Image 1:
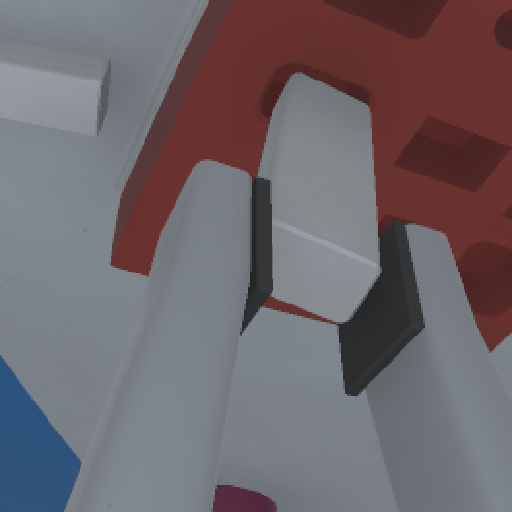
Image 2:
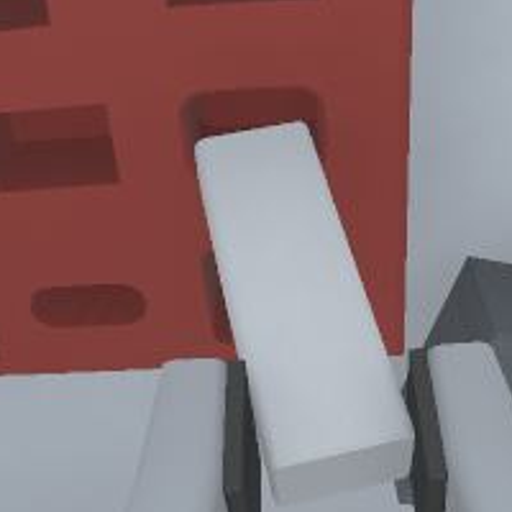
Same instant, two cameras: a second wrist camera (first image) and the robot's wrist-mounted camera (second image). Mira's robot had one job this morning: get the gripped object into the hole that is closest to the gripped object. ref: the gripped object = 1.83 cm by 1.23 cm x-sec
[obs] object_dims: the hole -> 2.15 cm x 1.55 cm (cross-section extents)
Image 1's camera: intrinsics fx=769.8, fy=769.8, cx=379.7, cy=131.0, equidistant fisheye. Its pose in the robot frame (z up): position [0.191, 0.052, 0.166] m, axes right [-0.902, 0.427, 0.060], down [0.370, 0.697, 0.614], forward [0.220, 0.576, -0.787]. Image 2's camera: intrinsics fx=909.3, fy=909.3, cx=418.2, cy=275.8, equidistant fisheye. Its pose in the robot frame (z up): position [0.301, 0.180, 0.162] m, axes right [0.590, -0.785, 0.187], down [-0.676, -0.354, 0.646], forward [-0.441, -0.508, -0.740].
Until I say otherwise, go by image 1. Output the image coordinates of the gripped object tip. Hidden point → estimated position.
(321, 112)
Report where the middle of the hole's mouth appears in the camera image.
(315, 106)
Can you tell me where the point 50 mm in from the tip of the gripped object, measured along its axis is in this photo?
(310, 245)
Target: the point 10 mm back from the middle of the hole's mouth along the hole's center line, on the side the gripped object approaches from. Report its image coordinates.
(318, 137)
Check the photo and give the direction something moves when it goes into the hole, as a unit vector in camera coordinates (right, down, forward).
[-0.12, -0.64, 0.76]
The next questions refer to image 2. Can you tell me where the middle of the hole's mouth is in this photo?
(253, 135)
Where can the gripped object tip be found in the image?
(252, 156)
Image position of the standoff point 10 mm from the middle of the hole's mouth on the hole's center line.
(251, 169)
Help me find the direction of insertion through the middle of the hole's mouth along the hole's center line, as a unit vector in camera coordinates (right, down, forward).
[-0.12, -0.65, 0.75]
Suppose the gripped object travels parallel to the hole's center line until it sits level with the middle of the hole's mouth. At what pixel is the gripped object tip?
(253, 144)
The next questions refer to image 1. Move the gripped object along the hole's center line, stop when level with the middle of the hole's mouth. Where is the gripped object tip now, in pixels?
(319, 101)
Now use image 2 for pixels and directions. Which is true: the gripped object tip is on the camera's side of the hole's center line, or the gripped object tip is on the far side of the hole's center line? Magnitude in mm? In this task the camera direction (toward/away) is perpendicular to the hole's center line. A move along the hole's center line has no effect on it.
Far side, 1.7 mm
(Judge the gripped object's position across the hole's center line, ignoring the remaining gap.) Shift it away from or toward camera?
Toward
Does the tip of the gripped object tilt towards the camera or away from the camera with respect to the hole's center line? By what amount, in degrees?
Towards, 9°
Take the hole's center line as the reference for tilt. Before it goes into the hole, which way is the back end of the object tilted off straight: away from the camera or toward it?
The back end is tilted 9° away from the camera.
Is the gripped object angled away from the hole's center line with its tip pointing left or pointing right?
Left
